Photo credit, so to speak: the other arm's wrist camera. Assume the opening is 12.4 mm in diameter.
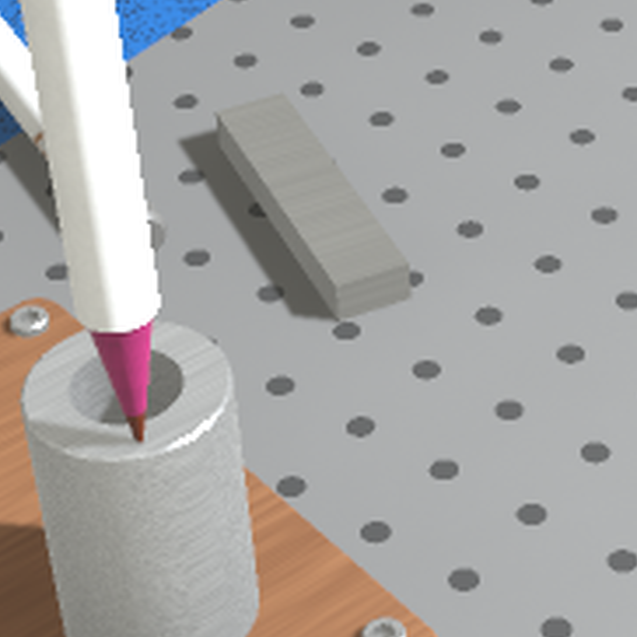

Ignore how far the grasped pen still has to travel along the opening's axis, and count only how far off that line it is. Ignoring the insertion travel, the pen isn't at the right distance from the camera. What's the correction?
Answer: Move it farther from the camera.
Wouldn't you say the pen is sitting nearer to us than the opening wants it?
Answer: Yes
